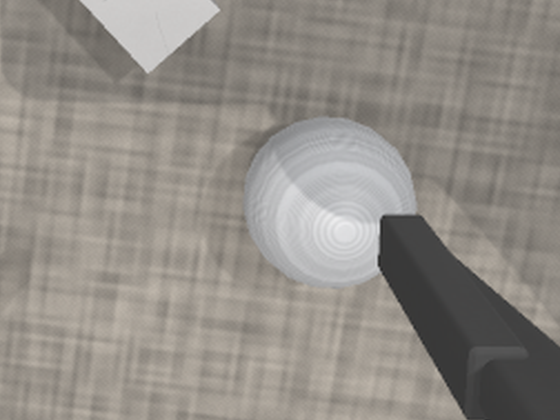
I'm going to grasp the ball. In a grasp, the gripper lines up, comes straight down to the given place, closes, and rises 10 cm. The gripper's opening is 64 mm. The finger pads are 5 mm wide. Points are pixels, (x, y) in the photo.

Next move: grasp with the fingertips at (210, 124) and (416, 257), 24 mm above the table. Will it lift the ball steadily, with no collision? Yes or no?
Yes
